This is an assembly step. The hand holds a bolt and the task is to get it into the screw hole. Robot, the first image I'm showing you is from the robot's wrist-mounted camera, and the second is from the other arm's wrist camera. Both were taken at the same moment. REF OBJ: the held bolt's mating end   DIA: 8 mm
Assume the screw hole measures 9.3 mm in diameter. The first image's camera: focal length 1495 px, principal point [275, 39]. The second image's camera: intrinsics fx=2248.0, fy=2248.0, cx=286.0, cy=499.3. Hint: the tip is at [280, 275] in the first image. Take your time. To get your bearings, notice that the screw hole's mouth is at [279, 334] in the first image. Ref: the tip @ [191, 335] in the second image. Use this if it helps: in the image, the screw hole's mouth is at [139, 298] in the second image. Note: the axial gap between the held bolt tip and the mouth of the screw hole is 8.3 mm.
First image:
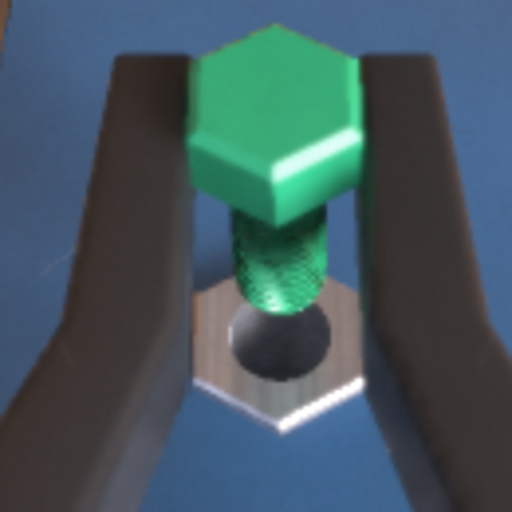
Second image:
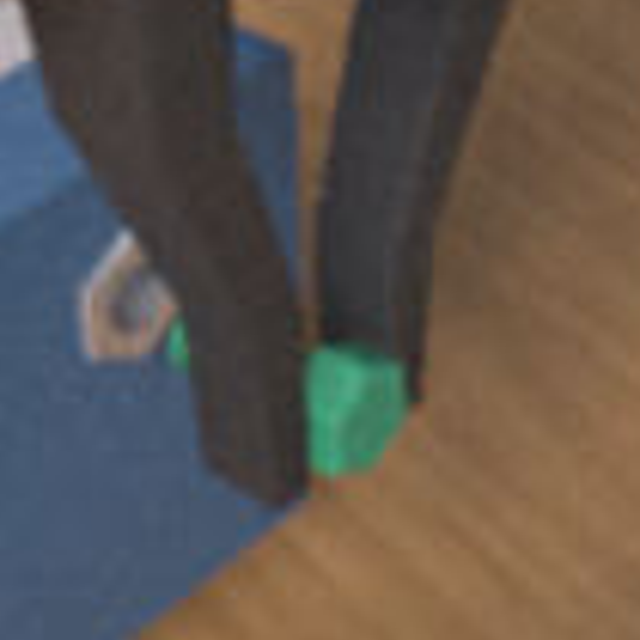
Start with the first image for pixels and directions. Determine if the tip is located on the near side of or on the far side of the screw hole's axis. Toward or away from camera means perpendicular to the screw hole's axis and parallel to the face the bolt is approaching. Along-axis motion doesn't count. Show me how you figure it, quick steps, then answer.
The first image: tip at [280, 275], screw hole at [279, 334]
The second image: tip at [191, 335], screw hole at [139, 298]
Let g be the gap along the axis, d the offset away from the first image's camera, and s the offset to the right in the first image
s ≈ 0.0 mm
In the first image it looks 5.1 mm out along the axis: 0.5 g + 0.87 d = 5.1
In the second image it looks 7.1 mm out along the axis: 0.81 g + 0.44 d - 0.39 s = 7.1
Solving: g = 8.1 mm, d = 1.2 mm
Final answer: Far side
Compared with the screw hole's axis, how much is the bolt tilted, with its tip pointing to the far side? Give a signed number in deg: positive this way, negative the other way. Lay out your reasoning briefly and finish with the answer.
If it were straight, the bolt would be seen about 32° from end-on
It's seen about 29° from end-on
Its rear end leans 32 - 29 = 3° to the near side, so its tip points to the far side
Final answer: 3
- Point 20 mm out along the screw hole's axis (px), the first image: [280, 207]
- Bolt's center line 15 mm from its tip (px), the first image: [277, 179]
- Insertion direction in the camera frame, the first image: [0.00, 0.66, 0.75]
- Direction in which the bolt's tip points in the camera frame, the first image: [0.02, 0.62, 0.78]
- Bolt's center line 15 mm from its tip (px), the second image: [291, 383]
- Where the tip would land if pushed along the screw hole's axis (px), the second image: [139, 306]
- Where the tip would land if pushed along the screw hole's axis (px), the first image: [280, 324]
